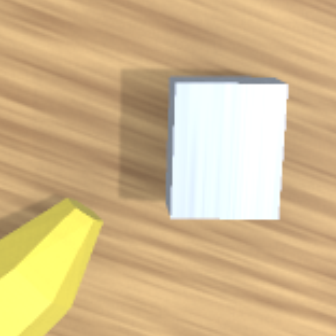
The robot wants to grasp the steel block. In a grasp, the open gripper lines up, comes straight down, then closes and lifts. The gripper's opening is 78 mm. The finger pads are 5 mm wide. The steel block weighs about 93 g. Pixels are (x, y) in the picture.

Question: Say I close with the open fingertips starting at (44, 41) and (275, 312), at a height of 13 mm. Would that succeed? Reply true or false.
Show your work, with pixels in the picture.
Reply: Way in: clear.
The fingers overlap it by 6 mm from their tips.
They meet a corner or a slope.
That's too steep for friction to hold.
Answer: false
